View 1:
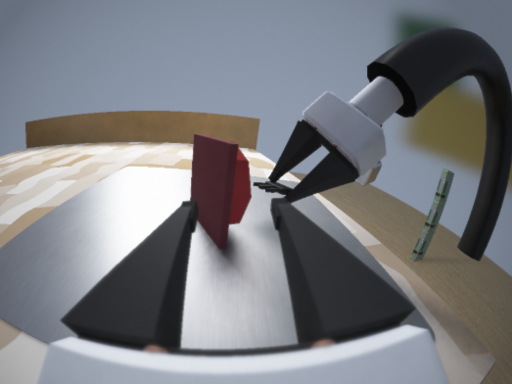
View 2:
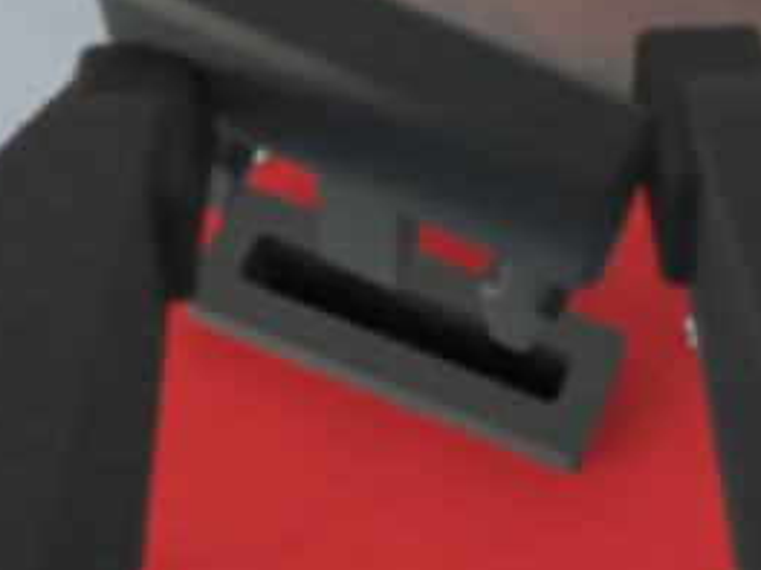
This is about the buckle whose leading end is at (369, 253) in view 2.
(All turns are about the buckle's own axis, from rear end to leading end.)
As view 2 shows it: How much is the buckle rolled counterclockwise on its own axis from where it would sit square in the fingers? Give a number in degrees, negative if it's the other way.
-27
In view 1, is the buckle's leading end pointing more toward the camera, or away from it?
toward
